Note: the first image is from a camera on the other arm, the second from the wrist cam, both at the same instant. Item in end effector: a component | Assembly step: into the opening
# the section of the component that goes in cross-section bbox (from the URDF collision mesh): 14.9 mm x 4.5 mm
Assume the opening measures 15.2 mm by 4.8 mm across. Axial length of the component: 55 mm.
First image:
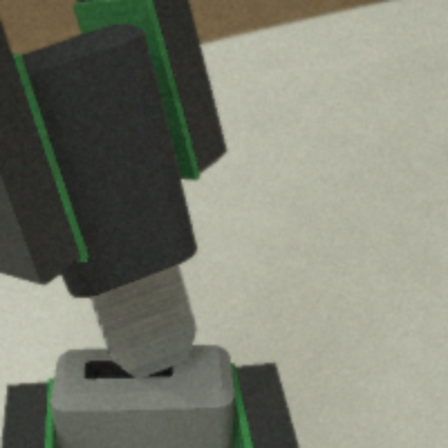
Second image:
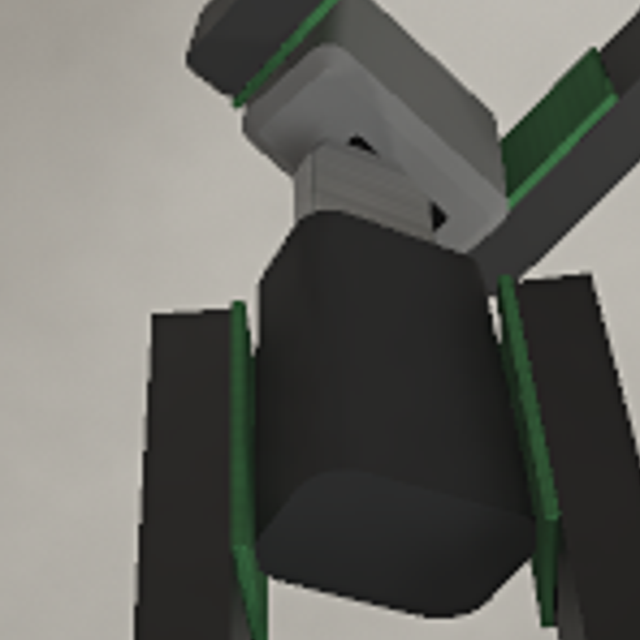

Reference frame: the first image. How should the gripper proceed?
Tilt the component's rear end 12° to the right and 6° toward the viewer, pivoting on its tip. Roll it 18° clockwise, as seen from its rear end. Shift the component 5.5 mm to the left and 1.0 mm away from the viewer. Then slide it straight in.

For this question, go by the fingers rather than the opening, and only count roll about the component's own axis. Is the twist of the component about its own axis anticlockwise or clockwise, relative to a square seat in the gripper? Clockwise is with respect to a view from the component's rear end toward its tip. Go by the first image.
clockwise

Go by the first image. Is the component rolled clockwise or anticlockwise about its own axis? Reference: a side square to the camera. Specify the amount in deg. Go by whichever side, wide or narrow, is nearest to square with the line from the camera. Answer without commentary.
anticlockwise, 7°
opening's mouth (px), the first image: (128, 368)
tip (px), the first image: (160, 365)
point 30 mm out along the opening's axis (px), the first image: (115, 216)
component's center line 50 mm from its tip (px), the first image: (72, 84)
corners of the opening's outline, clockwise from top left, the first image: (85, 360), (173, 358), (173, 376), (83, 379)
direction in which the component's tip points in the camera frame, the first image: [0.28, 0.88, 0.38]
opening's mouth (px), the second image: (388, 189)
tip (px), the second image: (358, 159)
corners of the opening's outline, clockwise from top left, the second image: (326, 160), (356, 133), (450, 218), (420, 243)
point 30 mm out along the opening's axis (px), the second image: (385, 329)
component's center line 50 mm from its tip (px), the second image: (392, 504)
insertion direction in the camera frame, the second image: [0.05, -0.30, 0.95]
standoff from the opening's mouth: 1.1 mm
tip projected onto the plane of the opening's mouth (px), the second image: (358, 155)
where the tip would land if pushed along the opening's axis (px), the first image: (160, 370)

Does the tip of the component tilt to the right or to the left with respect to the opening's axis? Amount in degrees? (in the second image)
left, 6°

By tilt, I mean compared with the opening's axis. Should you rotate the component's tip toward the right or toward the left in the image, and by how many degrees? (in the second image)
Toward the right, 6°
